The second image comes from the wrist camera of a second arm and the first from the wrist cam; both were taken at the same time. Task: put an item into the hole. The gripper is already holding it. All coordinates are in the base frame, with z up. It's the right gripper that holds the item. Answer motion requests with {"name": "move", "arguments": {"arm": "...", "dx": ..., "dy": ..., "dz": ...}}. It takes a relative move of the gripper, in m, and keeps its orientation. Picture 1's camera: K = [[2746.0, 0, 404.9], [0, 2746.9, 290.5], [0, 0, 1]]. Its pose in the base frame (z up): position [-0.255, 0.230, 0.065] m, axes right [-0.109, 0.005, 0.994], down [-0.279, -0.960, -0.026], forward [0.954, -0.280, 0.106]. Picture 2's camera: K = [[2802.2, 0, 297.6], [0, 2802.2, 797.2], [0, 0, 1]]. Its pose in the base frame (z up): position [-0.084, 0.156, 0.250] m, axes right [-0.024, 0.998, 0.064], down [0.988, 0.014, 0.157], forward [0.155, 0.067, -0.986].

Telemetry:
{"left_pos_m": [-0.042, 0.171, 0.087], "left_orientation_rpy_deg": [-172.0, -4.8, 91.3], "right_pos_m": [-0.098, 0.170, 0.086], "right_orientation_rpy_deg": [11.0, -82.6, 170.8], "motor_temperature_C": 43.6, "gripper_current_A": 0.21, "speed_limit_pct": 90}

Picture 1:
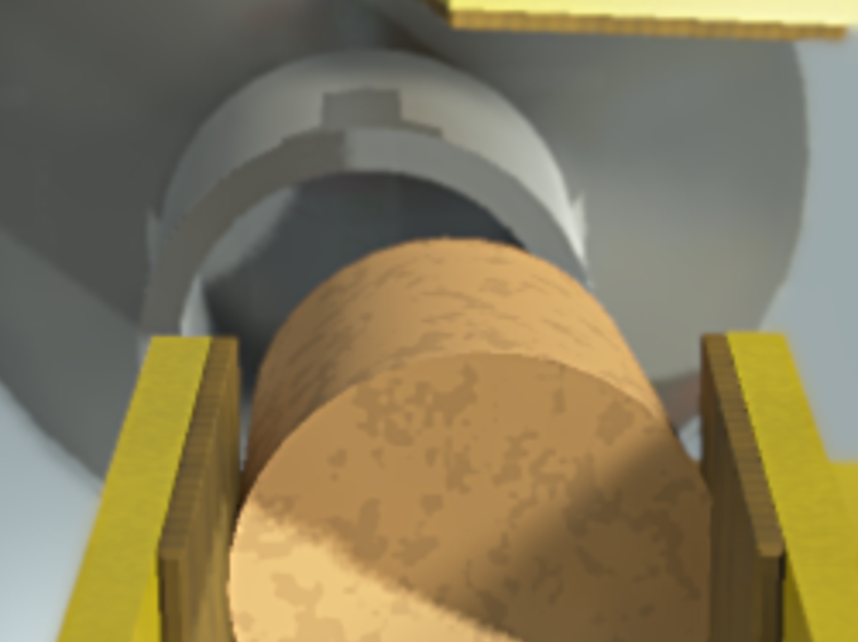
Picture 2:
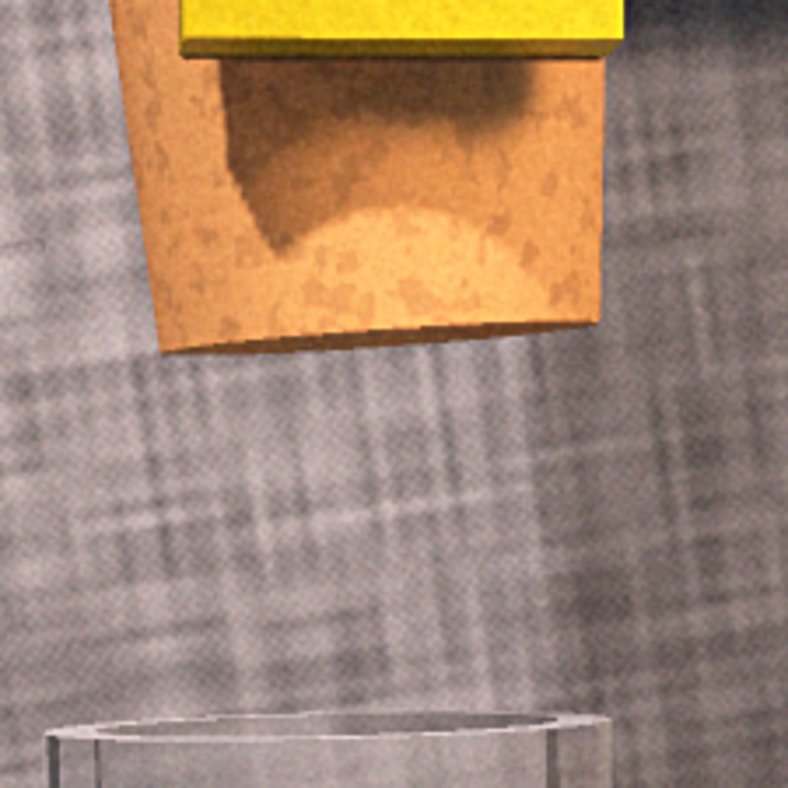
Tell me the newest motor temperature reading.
43.6 C

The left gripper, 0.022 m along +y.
{"name": "move", "arguments": {"arm": "left", "dx": 0.000, "dy": 0.022, "dz": 0.000}}

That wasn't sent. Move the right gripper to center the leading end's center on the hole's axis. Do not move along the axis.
{"name": "move", "arguments": {"arm": "right", "dx": 0.001, "dy": -0.003, "dz": -0.005}}
